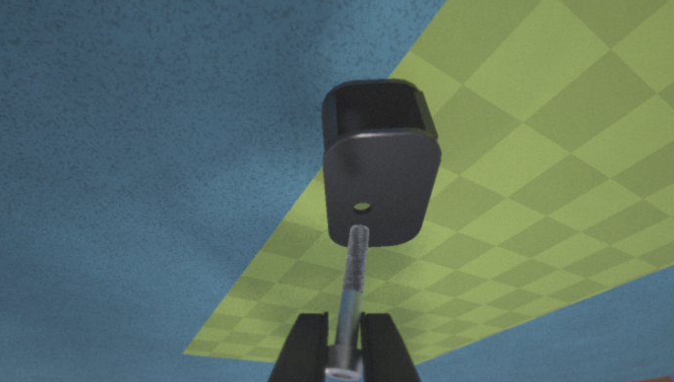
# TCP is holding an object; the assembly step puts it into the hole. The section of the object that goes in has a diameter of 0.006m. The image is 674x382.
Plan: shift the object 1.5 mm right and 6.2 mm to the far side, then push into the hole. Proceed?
No. Swing the object's rear end 11 degrees right, pivoting on its leading end. Then make that move, and push it straight in.
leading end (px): (359, 229)
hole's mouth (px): (362, 209)
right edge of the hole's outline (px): (371, 208)
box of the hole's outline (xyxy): [352, 203, 371, 214]
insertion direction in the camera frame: [-0.06, -0.78, 0.62]
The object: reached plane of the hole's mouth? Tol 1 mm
no
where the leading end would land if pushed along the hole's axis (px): (356, 198)
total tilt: 11 degrees
